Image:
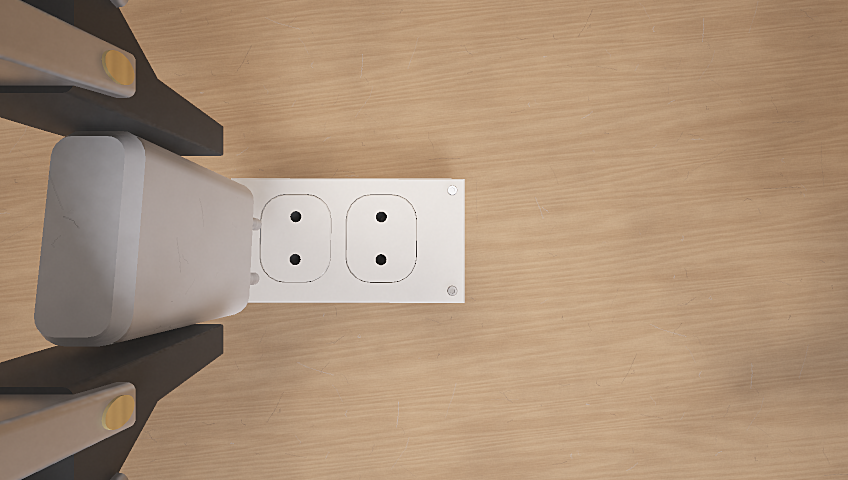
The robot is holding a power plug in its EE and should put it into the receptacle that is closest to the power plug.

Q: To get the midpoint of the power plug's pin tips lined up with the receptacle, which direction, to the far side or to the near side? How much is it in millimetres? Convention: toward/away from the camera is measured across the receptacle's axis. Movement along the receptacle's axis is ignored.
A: Near side, 2.2 mm
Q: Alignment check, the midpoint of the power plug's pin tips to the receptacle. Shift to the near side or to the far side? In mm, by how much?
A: Near side, 2.2 mm
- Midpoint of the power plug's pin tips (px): (255, 251)
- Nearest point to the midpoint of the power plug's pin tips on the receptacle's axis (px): (262, 234)
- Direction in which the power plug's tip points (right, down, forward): [0.00, 0.09, 1.00]
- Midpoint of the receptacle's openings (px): (295, 238)
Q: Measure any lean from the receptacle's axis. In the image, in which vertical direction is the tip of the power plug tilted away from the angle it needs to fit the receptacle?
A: Down
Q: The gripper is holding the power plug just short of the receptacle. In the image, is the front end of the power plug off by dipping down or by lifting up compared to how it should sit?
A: down
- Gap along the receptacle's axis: 29.0 mm
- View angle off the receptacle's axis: 21.9 degrees
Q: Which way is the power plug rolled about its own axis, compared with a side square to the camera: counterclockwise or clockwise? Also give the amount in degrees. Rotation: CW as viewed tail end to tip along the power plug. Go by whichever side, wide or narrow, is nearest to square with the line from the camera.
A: Counterclockwise, 5.8 degrees
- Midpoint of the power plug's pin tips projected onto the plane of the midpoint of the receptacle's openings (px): (289, 251)
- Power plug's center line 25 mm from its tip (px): (207, 246)
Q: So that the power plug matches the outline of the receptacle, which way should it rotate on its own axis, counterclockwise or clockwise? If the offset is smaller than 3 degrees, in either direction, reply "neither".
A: neither
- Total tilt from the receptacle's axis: 3.1 degrees
